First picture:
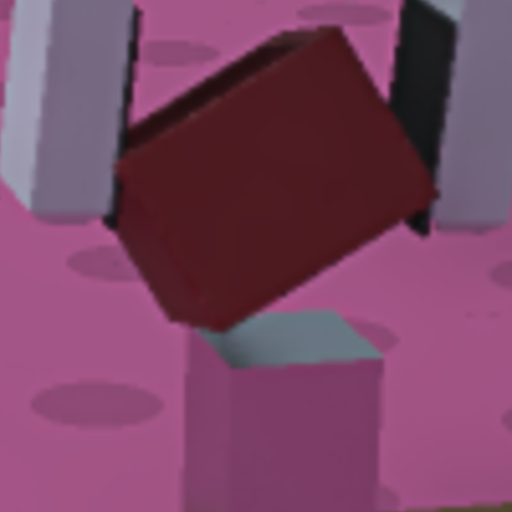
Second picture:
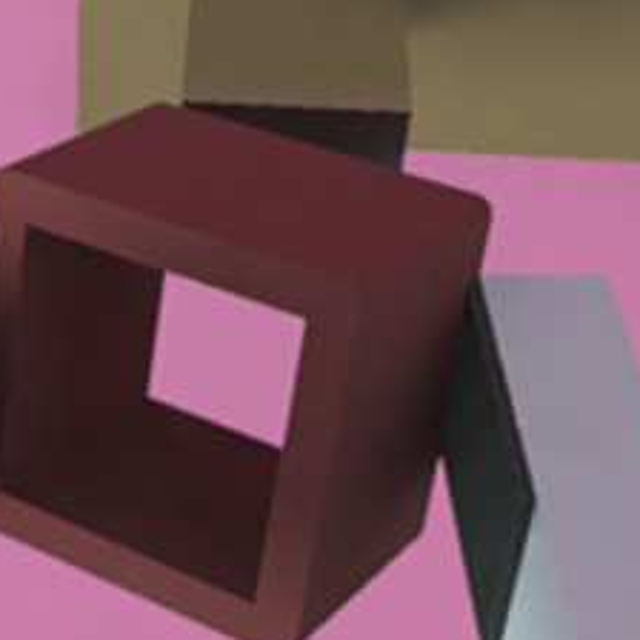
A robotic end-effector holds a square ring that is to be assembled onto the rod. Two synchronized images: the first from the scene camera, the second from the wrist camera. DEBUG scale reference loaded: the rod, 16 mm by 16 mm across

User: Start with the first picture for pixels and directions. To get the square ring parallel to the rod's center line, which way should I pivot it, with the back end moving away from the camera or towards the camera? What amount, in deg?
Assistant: towards, 7°
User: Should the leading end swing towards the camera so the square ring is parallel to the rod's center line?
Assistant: no
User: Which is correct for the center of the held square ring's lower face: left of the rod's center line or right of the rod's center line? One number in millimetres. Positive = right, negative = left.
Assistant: 2
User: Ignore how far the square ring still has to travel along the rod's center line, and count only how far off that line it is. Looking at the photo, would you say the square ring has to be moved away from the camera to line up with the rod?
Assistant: Yes
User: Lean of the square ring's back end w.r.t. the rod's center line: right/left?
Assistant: left
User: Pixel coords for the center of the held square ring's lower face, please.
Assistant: (301, 261)
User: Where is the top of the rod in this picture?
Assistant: (283, 338)
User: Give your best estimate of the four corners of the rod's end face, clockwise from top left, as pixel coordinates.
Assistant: (187, 319), (333, 308), (383, 357), (231, 368)
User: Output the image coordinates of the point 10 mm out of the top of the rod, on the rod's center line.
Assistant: (287, 246)
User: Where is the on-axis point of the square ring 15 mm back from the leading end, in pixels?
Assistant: (226, 136)
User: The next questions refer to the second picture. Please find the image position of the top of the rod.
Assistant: (285, 197)
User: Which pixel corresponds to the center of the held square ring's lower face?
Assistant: (285, 318)
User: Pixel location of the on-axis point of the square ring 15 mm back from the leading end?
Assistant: (177, 387)
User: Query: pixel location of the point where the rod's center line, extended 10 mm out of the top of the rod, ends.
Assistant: (284, 283)
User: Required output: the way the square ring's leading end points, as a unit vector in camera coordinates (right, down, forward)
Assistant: [0.61, -0.32, 0.73]
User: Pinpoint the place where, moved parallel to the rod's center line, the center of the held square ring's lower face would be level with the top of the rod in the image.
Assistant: (287, 236)
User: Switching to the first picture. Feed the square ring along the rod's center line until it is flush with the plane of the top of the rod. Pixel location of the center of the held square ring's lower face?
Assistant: (298, 349)
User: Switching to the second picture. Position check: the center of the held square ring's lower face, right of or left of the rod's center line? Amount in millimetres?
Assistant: 0 mm
